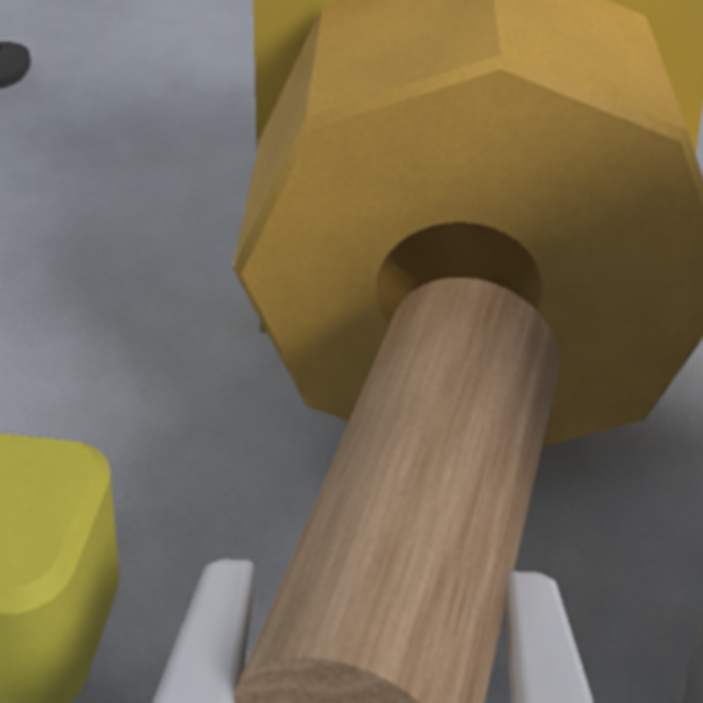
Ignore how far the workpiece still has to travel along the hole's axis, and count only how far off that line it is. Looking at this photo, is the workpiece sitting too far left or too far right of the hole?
It's sitting too far right.
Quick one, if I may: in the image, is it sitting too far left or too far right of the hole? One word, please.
right
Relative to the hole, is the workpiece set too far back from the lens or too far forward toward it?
Too far back from the lens, 2.6 mm.
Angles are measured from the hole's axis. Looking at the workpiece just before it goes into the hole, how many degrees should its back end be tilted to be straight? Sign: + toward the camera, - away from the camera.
-3°
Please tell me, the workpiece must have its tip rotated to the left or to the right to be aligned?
To the left.
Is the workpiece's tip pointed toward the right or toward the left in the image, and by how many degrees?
Toward the right, 14°
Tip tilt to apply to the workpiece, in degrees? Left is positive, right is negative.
+14°
